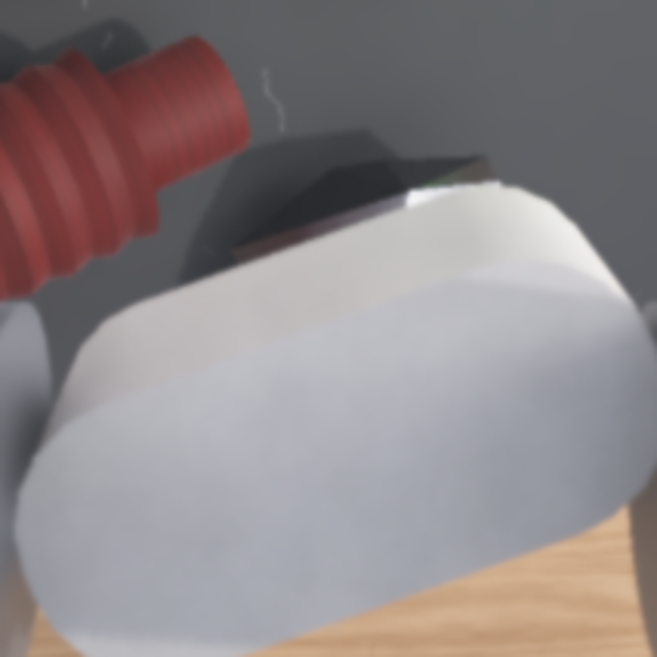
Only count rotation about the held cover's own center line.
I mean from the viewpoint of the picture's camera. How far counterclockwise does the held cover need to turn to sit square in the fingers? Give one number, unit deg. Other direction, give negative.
-20
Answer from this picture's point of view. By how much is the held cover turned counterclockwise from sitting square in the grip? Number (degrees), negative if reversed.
20
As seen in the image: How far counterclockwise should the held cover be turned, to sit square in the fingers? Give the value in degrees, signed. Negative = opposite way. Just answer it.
-20
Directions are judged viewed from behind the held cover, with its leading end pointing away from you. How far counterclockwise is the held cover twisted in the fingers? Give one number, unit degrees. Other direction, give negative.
20
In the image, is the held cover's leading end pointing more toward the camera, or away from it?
Away
